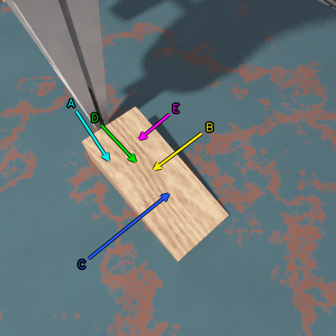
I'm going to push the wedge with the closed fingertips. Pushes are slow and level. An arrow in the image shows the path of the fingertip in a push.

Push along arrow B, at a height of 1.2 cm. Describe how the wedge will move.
It slides, and turns clockwise by about 10° (seen from above).
